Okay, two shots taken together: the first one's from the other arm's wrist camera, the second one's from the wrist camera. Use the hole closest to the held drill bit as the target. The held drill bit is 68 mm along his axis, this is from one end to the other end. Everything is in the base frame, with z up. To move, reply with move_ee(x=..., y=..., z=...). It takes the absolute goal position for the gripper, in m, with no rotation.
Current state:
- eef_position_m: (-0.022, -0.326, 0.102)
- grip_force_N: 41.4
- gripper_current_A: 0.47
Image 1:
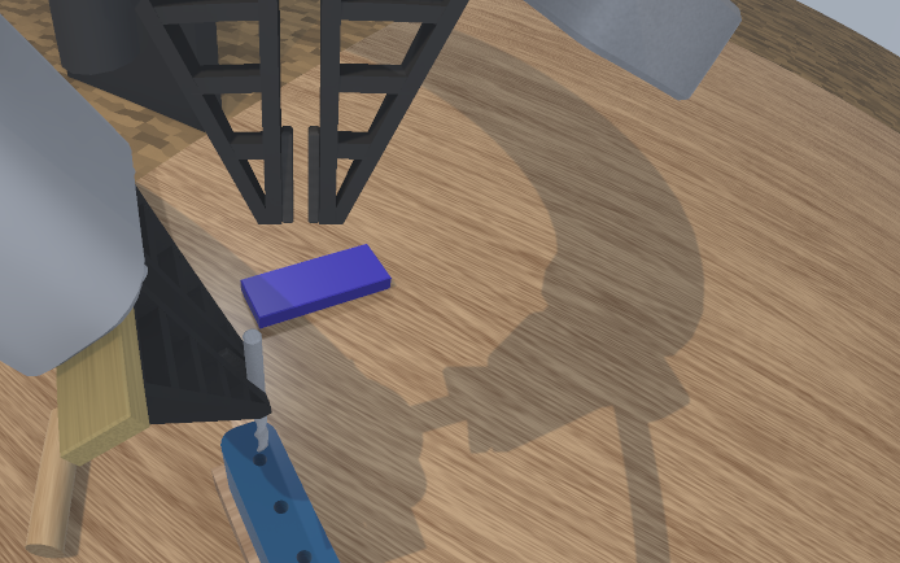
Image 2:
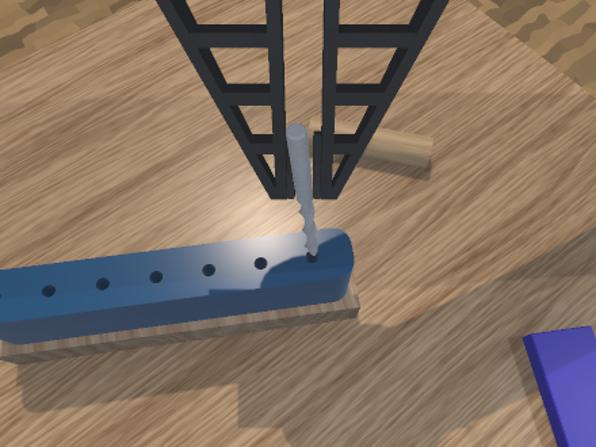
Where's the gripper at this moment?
(-0.022, -0.326, 0.102)
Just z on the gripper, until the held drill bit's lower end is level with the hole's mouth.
move_ee(x=-0.022, y=-0.326, z=0.093)
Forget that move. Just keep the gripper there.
move_ee(x=-0.022, y=-0.326, z=0.102)
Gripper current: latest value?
0.47 A
